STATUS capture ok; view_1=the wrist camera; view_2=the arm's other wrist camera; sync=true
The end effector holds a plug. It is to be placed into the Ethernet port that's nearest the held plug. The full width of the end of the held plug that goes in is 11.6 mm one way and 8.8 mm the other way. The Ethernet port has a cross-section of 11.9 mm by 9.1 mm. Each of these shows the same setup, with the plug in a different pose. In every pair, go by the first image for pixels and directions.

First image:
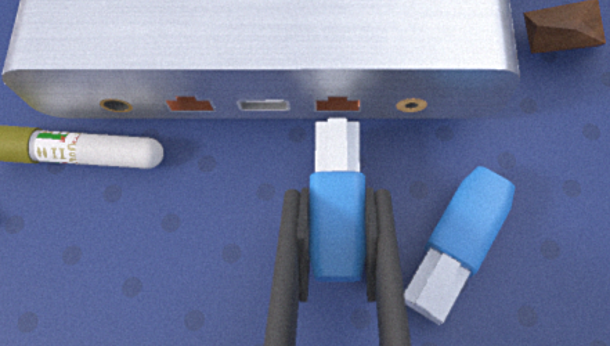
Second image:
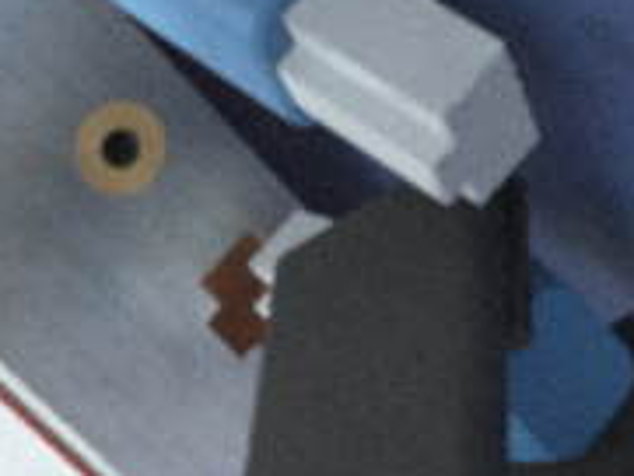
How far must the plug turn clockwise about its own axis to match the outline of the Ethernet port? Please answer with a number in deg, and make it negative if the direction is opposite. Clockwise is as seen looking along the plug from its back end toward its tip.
0
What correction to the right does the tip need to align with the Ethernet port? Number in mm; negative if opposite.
+0.1
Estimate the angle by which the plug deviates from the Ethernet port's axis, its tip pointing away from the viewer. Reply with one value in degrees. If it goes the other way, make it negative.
-1
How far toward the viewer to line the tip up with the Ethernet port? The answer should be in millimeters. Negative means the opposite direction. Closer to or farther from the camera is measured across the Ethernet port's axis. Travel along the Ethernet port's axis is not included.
+3.6
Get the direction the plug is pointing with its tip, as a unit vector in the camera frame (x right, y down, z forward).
[0.00, -0.93, 0.36]

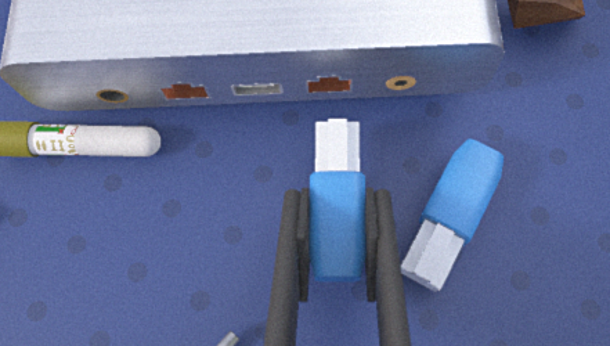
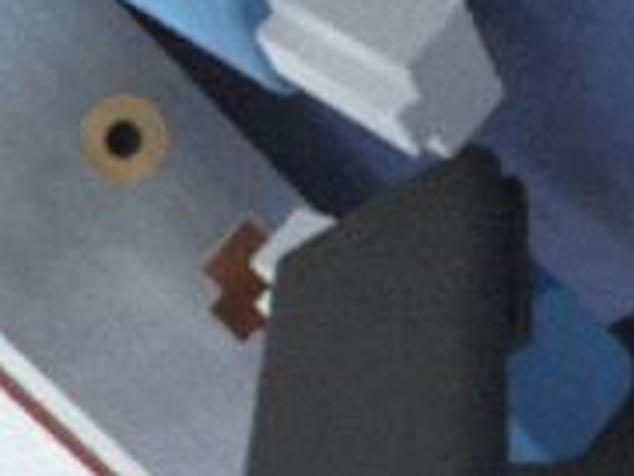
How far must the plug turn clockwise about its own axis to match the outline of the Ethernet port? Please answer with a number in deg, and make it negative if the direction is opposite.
0
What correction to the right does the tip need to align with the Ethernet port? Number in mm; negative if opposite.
-1.7
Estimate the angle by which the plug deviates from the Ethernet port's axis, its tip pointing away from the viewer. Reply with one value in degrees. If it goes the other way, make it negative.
0
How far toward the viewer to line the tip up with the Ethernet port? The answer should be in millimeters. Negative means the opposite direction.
+1.7
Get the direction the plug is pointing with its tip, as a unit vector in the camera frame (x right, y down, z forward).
[0.00, -0.93, 0.37]
